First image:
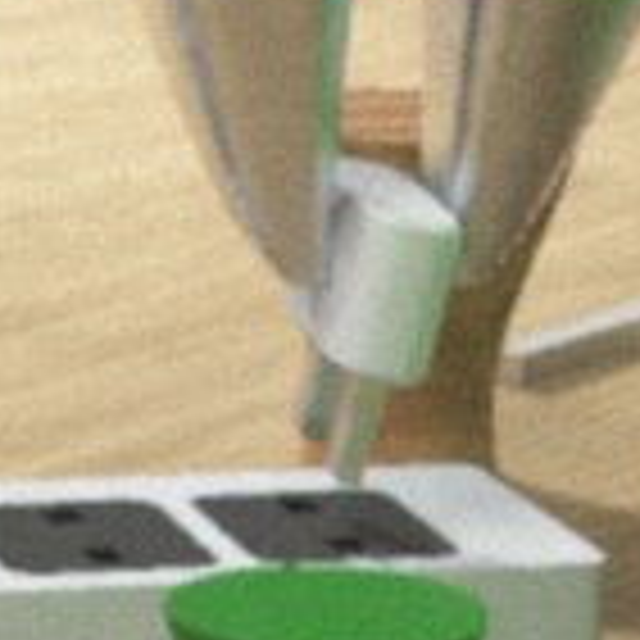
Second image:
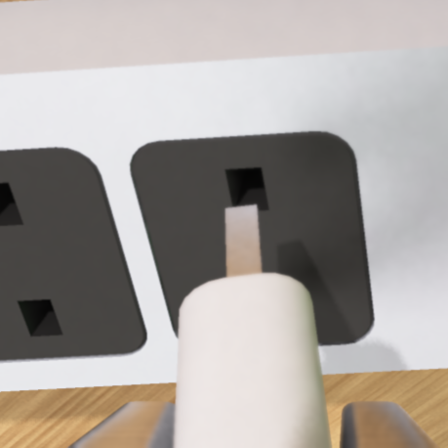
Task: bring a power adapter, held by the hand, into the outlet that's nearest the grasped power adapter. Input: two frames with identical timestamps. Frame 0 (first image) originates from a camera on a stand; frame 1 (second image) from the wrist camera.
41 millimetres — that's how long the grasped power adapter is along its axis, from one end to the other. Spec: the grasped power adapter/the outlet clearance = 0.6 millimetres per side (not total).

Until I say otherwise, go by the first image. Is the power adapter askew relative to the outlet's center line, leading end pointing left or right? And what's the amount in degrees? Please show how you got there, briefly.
Leading end at (324,455)
30 mm back along its center line: (373,263)
If it were straight, that would be at (333,257)
The difference has a component of 40.1 px right
At about 6.8 px/mm, that's 40.1 / 6.8 = 5.9 mm
Its rear end leans asin(5.9 / 30) = 11° that way, so its leading end points left
Final answer: Left, 11°
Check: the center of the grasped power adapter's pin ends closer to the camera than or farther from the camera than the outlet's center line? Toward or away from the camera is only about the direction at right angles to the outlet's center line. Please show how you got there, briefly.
The first image: leading end at (324,455), outlet at (322,524)
The second image: leading end at (250,283), outlet at (258,250)
Let g be the gap along the axis, d the offset away from the first image's camera, and s the offset to the right in the first image
s ≈ -0.1 mm
In the first image it looks 10.2 mm out along the axis: 0.97 g + 0.25 d = 10.2
In the second image it looks 4.6 mm out along the axis: 0.64 g - 0.77 d = 4.6
Solving: g = 9.9 mm, d = 2.3 mm
Final answer: Farther
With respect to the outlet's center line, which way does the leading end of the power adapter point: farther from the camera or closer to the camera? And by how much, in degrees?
Farther, 1°
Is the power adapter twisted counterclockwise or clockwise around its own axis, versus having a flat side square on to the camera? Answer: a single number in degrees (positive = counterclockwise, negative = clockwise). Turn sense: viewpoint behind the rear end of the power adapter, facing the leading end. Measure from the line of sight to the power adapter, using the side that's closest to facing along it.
18
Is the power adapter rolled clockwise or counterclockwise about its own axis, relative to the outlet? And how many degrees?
Clockwise, 4°
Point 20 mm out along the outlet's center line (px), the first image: (328,393)
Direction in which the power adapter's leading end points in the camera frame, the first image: [-0.24, 0.96, 0.17]
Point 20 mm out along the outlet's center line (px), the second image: (236,349)
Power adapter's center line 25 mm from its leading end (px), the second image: (259,438)
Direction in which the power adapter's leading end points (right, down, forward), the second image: [-0.19, -0.53, 0.83]
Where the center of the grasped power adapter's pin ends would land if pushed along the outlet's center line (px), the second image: (261,238)
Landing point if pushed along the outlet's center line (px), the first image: (321,520)
